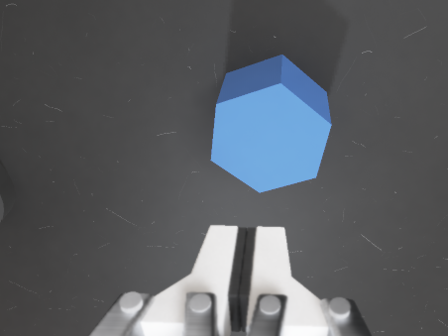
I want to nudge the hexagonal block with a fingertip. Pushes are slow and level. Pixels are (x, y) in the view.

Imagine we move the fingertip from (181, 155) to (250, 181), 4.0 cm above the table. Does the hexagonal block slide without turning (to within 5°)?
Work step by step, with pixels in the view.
In the view, it goes mostly right.
The center of mass is at (270, 125). Projected to the push's height, it's at (269, 139).
The push's line passes below the center of mass.
Pushing right, below the center of mass, turns it counterclockwise.
Answer: No
